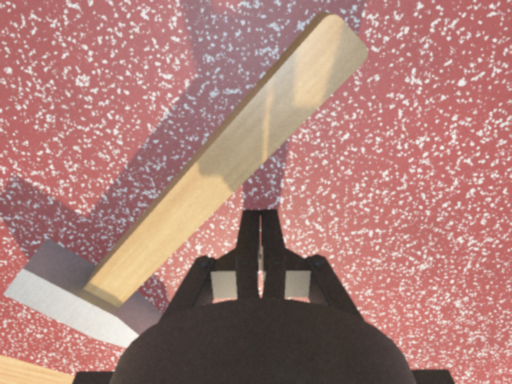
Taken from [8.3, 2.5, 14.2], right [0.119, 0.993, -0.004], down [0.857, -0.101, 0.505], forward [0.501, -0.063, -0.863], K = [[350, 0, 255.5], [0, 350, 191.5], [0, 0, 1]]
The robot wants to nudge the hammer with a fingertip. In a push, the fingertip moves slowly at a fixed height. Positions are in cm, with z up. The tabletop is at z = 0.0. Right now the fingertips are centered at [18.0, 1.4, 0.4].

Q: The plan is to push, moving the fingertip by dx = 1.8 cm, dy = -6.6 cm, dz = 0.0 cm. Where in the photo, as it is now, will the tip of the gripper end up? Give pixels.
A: [137, 262]

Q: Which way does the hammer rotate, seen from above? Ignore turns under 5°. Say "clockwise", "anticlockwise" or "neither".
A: anticlockwise
